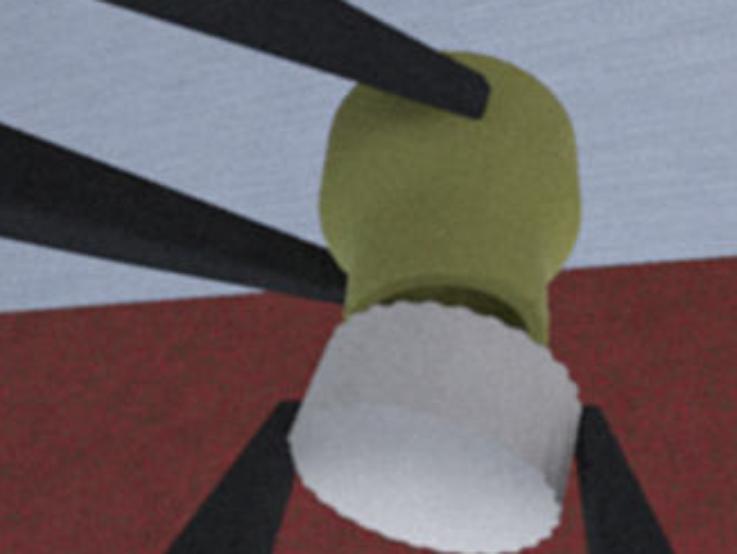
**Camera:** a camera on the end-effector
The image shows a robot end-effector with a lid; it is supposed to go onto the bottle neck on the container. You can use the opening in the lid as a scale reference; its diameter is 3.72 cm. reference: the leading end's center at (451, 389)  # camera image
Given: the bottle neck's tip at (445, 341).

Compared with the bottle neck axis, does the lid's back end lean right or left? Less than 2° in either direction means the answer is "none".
Left
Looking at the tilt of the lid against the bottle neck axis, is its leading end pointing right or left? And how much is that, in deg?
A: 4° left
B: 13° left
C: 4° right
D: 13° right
D
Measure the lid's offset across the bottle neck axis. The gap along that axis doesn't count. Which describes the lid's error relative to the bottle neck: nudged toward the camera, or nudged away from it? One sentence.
It's nudged toward the camera.
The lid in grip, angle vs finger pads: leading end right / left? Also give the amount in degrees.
Right, 12°
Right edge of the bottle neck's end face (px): (543, 344)
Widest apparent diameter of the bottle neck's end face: 198 px
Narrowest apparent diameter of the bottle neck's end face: 122 px
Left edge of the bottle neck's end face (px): (346, 337)
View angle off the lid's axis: 56°
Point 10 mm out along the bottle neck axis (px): (443, 388)
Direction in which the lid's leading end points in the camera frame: [0.24, -0.79, 0.56]
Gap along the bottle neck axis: 13 mm
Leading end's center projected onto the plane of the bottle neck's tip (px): (453, 325)
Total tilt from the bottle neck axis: 13°
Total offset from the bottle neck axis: 5 mm
